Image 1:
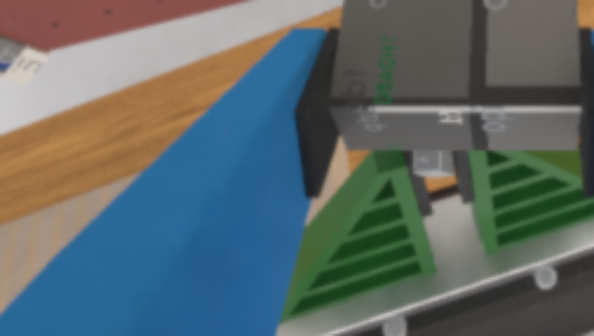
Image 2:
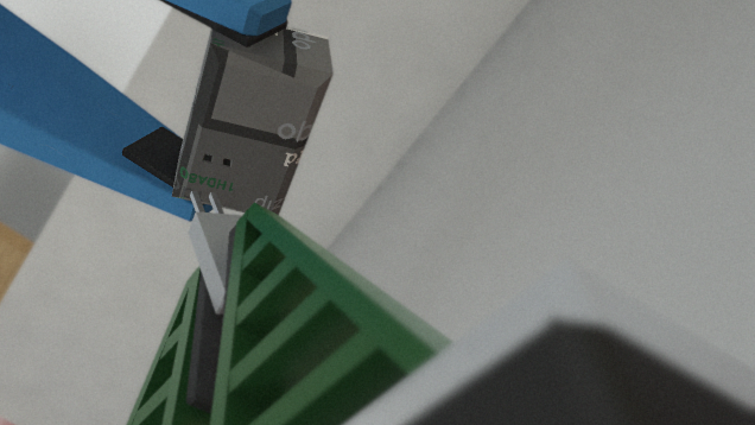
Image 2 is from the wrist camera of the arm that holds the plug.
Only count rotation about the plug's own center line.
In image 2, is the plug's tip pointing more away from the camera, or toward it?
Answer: away

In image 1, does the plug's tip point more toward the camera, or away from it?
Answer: toward

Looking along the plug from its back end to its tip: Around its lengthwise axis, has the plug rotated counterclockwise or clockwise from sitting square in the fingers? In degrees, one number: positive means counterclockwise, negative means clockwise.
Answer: 13

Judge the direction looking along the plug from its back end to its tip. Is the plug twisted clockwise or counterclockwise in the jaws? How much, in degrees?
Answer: counterclockwise, 13°

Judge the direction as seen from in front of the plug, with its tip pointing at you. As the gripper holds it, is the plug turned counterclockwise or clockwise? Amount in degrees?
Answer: clockwise, 13°

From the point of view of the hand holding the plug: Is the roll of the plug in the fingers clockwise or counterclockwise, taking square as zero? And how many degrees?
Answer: counterclockwise, 13°
